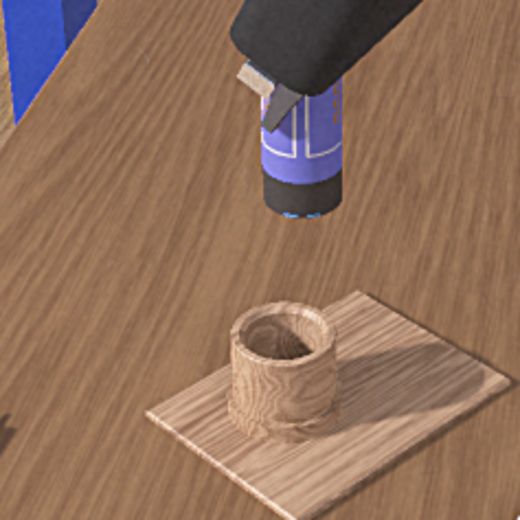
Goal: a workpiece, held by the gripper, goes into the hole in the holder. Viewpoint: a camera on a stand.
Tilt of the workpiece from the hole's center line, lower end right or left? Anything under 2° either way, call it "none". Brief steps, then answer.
Lower end at [303, 197]
30 mm back along its center line: [302, 117]
If it were straight, that would be at [302, 117]
The difference has a component of 0.0 px right
At about 3.14 px/mm, that's 0.0 / 3.14 = 0.0 mm
Its top leans asin(0.0 / 30) = 0° that way
So: none
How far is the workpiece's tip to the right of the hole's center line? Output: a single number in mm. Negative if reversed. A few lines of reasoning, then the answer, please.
Lower end at [303, 197], hole at [283, 332]
Gap along the axis ≈ 56.5 mm
Pushed straight in, it lands at [304, 337]
Its miss has a component of 21.2 px right
Scale that way ≈ 2.91 px/mm
Offset = 21.2 / 2.91 = 7.3 mm
So: 7.3
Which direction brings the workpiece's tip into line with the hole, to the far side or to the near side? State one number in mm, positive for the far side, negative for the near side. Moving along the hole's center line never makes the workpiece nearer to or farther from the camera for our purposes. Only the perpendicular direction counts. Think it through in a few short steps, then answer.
Lower end at [303, 197], hole at [283, 332]
Gap along the axis ≈ 56.5 mm
Pushed straight in, it lands at [304, 337]
Its miss has a component of 5.1 px to the near side
Scale that way ≈ 1.76 px/mm
Offset = 5.1 / 1.76 = 2.9 mm
So: 2.9
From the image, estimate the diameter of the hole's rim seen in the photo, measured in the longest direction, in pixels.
79
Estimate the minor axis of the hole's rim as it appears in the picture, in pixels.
48
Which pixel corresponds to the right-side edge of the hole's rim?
[323, 331]
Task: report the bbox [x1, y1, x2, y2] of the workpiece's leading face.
[263, 176, 342, 219]
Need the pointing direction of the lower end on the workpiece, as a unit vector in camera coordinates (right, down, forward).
[0.02, 0.88, 0.48]
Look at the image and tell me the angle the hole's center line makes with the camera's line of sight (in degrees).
53
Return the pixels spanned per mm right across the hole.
2.9
